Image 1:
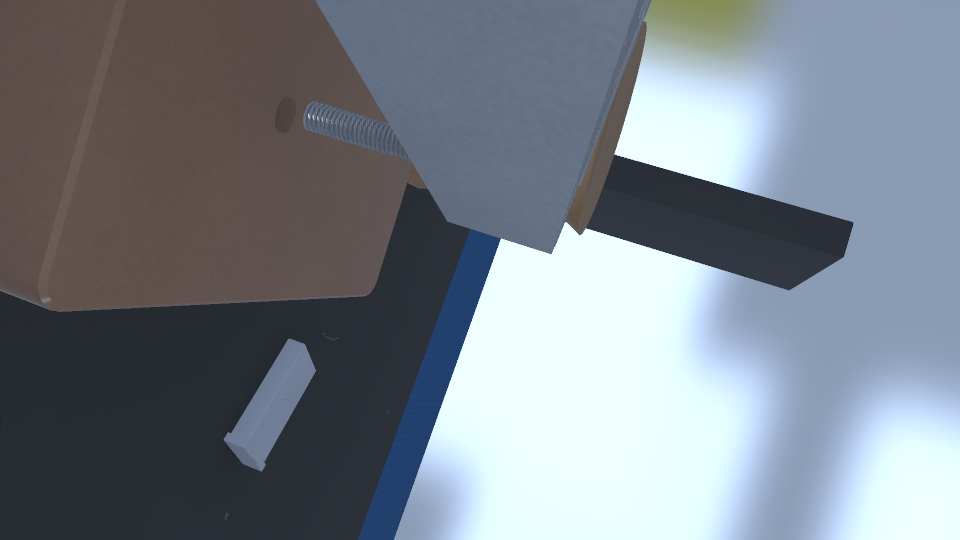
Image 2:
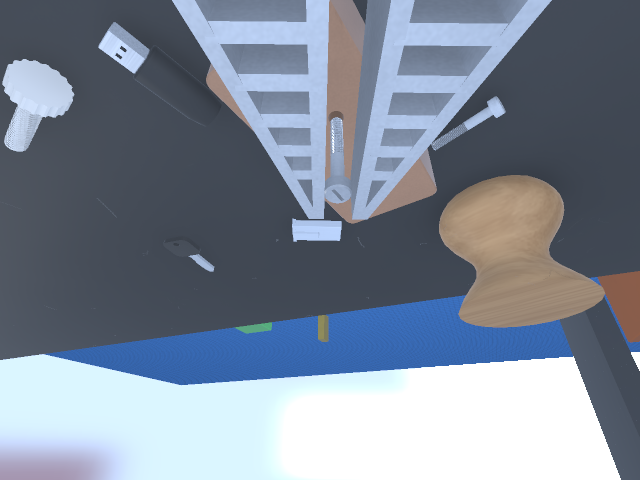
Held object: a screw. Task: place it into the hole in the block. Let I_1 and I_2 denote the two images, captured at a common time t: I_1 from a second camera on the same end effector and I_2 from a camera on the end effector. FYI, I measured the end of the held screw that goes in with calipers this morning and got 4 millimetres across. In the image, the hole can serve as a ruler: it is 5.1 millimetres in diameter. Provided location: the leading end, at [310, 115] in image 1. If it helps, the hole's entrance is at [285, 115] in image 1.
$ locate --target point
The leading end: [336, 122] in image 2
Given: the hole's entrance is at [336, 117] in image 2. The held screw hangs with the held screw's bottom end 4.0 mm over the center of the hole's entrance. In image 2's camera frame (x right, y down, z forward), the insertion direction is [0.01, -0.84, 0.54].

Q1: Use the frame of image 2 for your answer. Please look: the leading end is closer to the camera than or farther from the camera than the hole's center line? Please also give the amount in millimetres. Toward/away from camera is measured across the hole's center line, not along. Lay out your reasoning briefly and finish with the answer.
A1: Image 2: leading end at [336, 122], hole at [336, 117]
Image 1: leading end at [310, 115], hole at [285, 115]
Let g be the gap along the axis, d the offset away from image 2's camera, and s the offset to the right in image 2
s ≈ 0.1 mm
In image 2 it looks 1.3 mm out along the axis: 0.61 g + 0.79 d = 1.3
In image 1 it looks 3.0 mm out along the axis: 0.88 g + 0.39 d + 0.28 s = 3.0
Solving: g = 4.0 mm, d = -1.5 mm
=> 1.5 mm closer
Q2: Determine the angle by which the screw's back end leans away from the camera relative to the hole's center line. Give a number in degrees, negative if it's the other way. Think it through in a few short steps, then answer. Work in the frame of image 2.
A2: If it were straight, the screw would be seen about 38° from end-on
It's seen about 38° from end-on
Its back end leans 38 - 38 = 0°
=> 0
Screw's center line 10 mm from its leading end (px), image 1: [379, 136]
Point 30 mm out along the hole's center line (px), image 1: [496, 178]
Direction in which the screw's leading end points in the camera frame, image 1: [-0.93, -0.31, 0.19]
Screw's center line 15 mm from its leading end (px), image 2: [337, 155]
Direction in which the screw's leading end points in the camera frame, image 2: [0.01, -0.84, 0.54]
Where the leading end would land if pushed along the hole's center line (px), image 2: [336, 114]
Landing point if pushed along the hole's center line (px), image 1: [283, 107]
